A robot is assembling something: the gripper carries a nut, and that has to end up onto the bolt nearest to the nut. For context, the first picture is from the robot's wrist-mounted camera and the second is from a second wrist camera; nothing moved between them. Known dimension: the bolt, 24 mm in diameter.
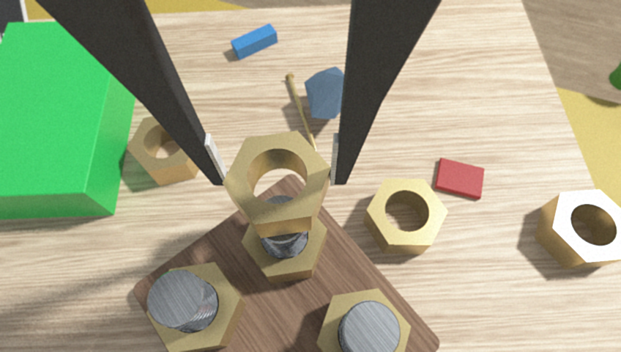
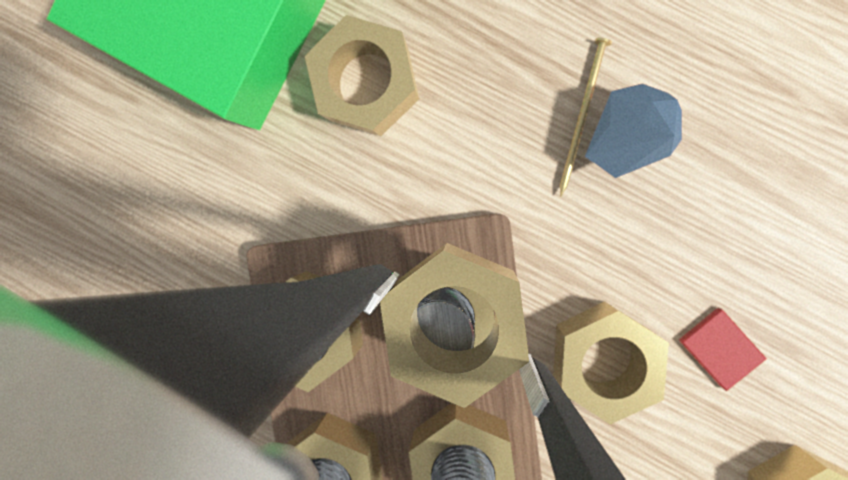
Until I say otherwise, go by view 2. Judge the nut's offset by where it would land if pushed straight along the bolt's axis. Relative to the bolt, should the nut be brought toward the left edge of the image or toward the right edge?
It should be brought toward the left edge.

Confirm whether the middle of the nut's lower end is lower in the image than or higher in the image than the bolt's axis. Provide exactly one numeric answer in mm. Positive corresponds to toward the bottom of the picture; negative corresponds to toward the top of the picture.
-9

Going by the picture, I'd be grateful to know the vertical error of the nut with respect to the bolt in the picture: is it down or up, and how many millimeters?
Up, 9 mm

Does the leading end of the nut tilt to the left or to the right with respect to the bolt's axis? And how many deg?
Right, 1°

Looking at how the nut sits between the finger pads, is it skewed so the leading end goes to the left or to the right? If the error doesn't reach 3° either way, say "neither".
neither

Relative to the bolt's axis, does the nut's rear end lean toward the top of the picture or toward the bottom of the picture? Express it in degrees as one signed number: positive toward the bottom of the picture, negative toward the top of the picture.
1
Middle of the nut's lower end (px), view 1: (280, 193)
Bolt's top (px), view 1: (280, 217)
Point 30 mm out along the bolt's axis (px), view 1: (273, 191)
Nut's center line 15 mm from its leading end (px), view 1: (278, 180)
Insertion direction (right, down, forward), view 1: [0.01, 0.43, 0.90]
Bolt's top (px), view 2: (438, 337)
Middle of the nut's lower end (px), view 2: (456, 312)
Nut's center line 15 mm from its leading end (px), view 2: (454, 325)
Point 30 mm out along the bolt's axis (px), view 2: (432, 366)
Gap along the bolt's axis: 3 mm
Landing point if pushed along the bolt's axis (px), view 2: (456, 310)
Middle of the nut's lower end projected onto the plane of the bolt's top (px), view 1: (281, 196)
